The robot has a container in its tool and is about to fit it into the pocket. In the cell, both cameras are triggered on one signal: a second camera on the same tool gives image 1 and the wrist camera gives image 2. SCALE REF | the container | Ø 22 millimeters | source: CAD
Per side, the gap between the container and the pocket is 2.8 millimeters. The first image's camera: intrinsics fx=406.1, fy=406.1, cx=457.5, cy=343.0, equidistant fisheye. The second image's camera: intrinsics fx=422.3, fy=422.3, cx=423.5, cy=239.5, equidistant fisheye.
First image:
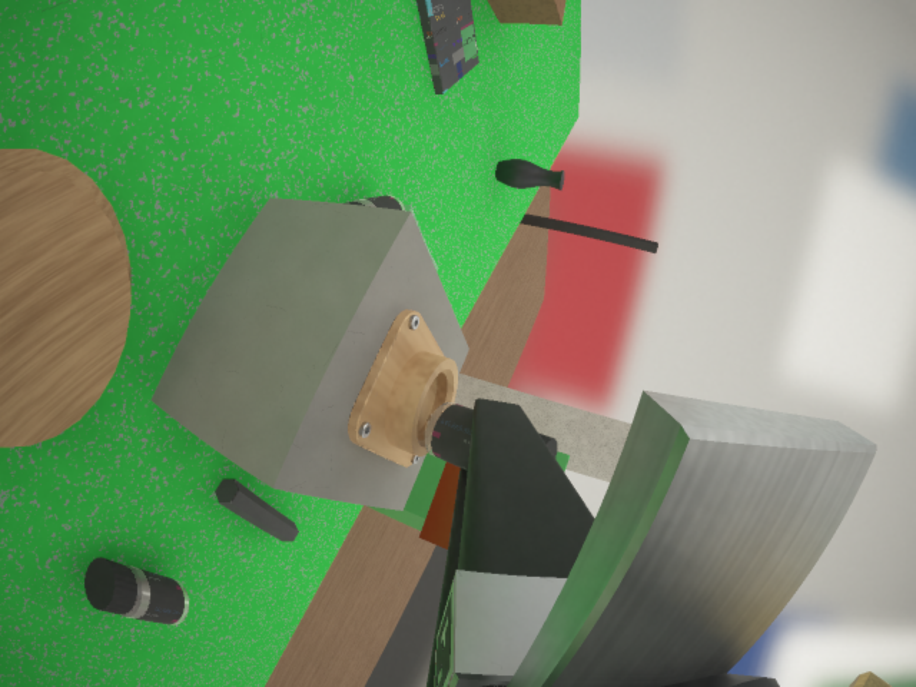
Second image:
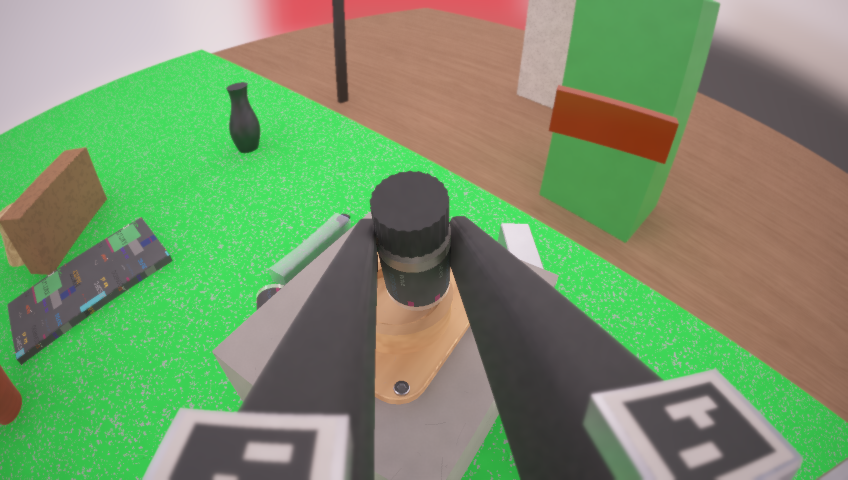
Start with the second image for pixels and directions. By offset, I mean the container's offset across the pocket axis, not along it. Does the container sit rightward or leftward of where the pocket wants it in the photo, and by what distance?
Rightward, 7 mm

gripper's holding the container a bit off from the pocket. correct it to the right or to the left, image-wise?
to the left

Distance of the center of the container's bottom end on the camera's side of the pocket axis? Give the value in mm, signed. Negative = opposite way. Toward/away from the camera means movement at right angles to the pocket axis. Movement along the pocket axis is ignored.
0

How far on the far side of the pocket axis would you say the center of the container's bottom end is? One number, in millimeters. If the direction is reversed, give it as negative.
0

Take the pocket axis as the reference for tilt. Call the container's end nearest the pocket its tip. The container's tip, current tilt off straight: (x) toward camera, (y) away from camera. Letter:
y

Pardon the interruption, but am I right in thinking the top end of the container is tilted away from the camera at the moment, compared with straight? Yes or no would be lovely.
No

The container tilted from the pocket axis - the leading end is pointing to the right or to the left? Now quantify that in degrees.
right, 4°

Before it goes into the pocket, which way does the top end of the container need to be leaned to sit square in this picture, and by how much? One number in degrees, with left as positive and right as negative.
-4°
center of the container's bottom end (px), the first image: (439,427)
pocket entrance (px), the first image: (436,408)
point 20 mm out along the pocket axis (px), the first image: (485,424)
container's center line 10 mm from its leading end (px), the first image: (460,435)
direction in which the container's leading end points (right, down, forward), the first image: [-0.81, -0.20, 0.55]
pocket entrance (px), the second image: (396,289)
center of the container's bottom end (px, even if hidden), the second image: (418,284)
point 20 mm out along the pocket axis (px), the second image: (396,247)
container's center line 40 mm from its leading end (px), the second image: (410,211)
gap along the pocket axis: 2 mm
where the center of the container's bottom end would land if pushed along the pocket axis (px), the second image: (417,289)
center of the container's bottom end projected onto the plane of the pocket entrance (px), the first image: (433,425)

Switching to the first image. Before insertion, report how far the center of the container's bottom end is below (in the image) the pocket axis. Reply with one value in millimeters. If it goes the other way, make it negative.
7
